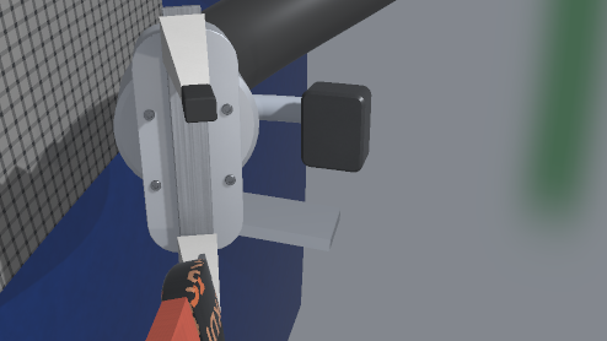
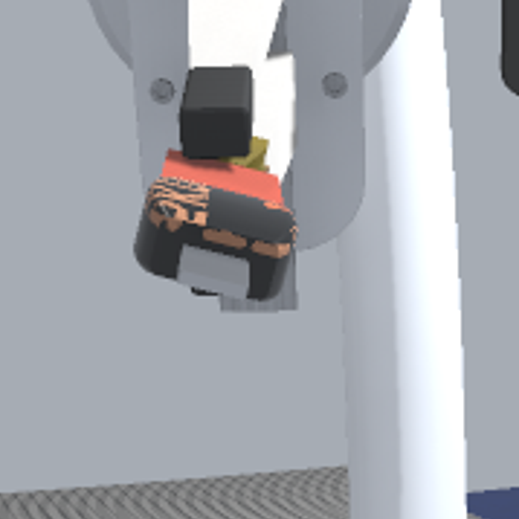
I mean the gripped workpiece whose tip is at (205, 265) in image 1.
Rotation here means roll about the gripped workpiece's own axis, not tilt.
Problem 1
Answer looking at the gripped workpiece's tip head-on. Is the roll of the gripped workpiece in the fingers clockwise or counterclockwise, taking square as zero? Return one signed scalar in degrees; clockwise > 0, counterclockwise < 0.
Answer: 17
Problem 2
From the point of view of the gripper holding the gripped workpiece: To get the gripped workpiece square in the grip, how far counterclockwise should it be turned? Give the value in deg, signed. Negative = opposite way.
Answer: -17
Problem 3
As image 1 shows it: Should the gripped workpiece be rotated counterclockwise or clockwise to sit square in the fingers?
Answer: clockwise
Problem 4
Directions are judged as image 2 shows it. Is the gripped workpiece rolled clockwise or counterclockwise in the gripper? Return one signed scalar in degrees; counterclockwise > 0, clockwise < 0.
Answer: -17
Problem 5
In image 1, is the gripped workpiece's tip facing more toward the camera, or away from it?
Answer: away
